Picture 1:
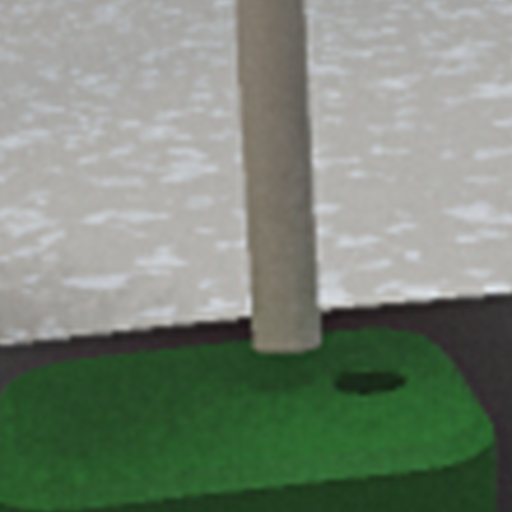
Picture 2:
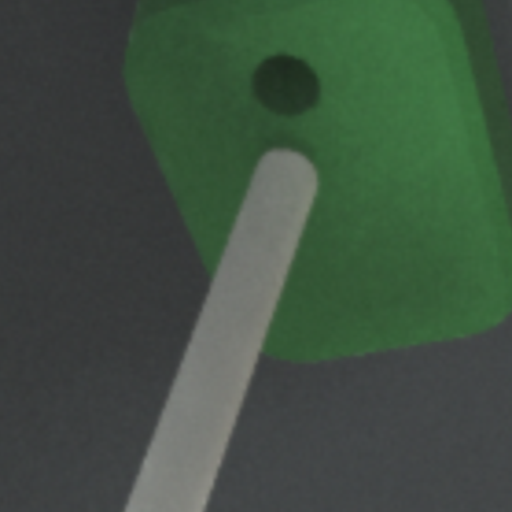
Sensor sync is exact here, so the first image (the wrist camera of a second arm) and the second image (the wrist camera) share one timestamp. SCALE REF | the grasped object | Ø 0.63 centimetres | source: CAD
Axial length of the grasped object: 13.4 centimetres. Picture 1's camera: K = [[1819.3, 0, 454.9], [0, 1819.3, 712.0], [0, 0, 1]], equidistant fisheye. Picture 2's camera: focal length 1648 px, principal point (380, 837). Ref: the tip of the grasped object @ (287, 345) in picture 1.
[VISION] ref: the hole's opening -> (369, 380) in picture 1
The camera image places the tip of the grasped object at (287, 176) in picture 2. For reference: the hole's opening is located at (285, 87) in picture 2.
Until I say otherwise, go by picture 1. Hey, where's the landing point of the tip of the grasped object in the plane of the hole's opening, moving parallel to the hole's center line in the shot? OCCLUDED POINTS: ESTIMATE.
(290, 381)
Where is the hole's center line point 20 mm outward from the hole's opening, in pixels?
(359, 169)
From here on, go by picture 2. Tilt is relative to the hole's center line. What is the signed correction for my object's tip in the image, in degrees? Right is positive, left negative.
-7°
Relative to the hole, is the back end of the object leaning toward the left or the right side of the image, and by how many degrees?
Toward the left side, 7 degrees
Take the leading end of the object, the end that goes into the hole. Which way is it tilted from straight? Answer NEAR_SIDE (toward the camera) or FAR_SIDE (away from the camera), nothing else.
NEAR_SIDE
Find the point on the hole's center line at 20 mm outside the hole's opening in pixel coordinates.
(261, 223)
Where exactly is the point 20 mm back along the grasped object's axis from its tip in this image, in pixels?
(236, 314)
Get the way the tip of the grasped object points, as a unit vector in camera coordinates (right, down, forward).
[0.21, -0.84, 0.49]
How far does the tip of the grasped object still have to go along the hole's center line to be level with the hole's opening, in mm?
3.6 mm
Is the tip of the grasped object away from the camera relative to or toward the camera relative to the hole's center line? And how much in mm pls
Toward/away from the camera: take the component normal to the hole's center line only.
7.2 mm away
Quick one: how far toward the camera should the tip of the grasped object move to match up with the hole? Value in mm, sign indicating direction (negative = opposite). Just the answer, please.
+7.2
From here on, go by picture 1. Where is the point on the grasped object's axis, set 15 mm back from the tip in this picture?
(278, 182)
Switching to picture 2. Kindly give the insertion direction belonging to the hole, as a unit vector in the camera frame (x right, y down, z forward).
[0.08, -0.85, 0.52]
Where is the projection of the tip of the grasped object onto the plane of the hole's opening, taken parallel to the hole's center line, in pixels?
(291, 153)
